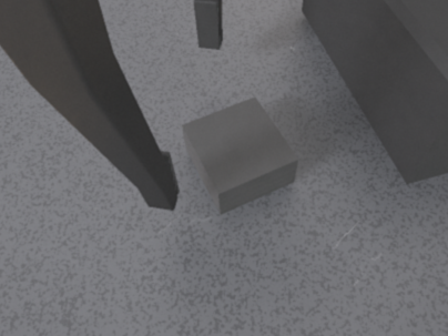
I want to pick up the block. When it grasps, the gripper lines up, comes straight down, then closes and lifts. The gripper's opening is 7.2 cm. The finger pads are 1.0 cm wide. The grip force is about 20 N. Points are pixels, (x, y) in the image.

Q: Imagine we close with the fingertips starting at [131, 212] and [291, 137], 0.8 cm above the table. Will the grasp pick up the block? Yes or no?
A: Yes
